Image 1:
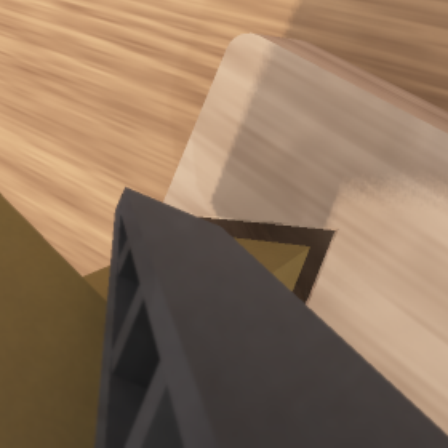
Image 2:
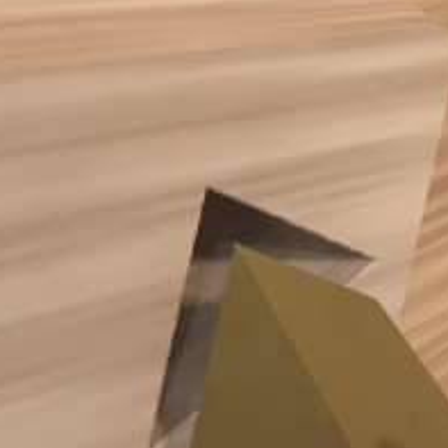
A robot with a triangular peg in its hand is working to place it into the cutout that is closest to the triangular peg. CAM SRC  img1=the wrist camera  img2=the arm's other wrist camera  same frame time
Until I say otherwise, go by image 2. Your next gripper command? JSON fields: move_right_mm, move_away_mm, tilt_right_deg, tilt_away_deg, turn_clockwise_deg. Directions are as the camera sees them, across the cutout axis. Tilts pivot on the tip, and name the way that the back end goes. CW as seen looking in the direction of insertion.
{"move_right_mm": 0.0, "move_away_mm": 0.1, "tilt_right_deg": 0, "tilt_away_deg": 0, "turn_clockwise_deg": 0}
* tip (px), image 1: [249, 283]
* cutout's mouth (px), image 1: [261, 274]
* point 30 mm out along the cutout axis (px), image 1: [194, 319]
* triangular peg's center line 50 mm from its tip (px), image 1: [107, 379]
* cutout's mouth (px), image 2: [251, 300]
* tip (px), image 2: [270, 334]
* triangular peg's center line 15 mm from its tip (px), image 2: [325, 433]
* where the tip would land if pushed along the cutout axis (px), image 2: [251, 299]
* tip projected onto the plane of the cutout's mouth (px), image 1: [260, 275]

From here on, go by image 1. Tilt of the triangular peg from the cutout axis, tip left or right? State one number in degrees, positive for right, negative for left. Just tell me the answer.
0
